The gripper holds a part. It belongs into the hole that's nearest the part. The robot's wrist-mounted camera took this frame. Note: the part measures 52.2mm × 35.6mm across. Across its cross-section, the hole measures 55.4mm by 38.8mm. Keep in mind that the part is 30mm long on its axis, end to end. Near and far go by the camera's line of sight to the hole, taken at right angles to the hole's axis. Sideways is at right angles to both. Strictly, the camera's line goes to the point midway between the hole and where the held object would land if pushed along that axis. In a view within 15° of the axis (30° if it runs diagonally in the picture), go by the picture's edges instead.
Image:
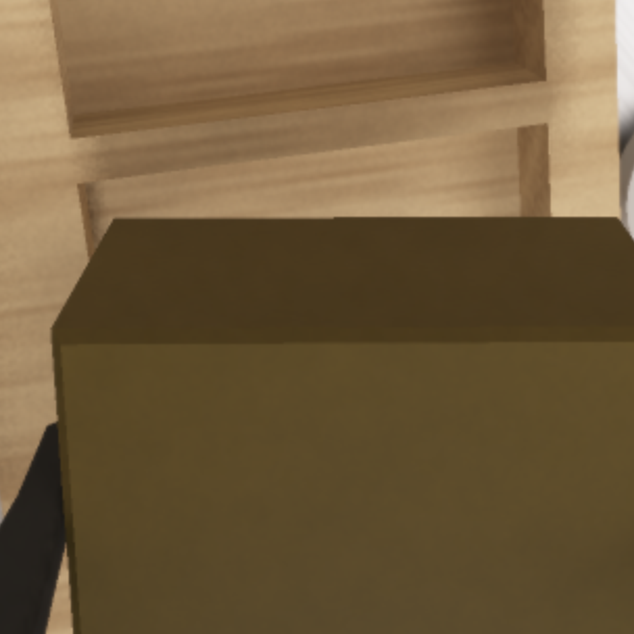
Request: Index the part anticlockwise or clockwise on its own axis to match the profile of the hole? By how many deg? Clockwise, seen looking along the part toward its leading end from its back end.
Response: Anticlockwise, 5°
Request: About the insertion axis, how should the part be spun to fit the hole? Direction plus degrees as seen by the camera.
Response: CCW 5°
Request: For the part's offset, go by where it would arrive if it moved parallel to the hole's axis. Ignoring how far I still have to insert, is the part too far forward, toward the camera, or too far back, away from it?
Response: It's too far back.
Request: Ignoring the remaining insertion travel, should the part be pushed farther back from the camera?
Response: No.
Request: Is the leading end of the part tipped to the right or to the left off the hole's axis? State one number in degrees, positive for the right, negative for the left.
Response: 9
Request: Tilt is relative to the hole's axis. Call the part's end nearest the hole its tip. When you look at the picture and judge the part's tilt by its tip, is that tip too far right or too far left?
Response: The tip is too far right.
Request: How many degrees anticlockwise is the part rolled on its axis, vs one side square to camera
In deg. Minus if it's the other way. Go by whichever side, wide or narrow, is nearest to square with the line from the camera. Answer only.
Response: -3
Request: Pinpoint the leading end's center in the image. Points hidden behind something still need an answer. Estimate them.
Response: (365,370)
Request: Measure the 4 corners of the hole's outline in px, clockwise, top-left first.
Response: (76,183), (547,123), (558,415), (123,488)
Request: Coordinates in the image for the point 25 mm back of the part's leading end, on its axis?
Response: (372,496)
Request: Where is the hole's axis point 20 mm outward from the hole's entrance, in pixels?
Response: (366,379)
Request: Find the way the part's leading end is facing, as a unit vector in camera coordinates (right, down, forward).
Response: [-0.01, -0.27, 0.96]
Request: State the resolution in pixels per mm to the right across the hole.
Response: 8.3
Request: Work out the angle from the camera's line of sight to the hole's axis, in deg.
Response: 24°
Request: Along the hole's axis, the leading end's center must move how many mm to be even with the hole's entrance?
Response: 15.2 mm
